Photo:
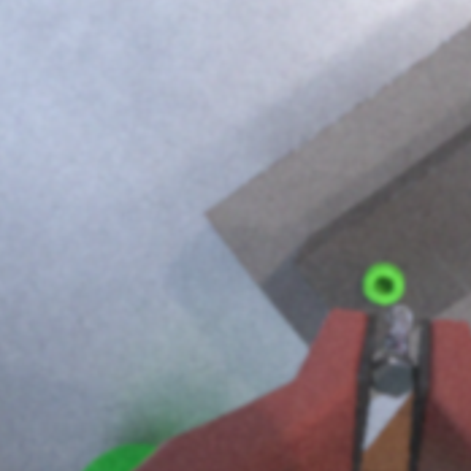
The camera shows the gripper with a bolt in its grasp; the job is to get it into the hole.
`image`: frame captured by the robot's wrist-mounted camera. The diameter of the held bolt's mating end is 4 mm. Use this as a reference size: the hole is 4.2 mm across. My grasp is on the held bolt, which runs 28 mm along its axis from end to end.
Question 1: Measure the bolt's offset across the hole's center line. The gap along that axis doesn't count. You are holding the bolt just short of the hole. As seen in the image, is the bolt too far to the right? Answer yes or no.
Yes
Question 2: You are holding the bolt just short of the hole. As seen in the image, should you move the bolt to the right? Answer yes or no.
No
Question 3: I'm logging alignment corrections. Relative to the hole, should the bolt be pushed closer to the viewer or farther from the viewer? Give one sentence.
It should be pushed closer to the viewer.
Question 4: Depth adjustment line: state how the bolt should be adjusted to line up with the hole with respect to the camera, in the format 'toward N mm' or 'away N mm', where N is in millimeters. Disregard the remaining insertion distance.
toward 1.1 mm
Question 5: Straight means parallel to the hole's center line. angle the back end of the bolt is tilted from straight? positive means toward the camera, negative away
+2°
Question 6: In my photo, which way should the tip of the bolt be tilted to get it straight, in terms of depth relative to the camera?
Toward the camera
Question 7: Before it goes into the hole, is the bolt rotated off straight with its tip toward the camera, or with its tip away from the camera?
It's rotated with its tip away from the camera.
